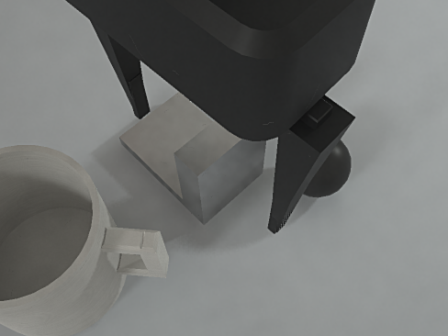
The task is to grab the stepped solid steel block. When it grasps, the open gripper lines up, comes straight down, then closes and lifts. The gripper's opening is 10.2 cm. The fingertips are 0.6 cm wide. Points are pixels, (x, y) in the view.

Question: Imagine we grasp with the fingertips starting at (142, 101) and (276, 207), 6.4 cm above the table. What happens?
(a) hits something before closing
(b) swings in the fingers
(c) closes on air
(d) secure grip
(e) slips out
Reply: d
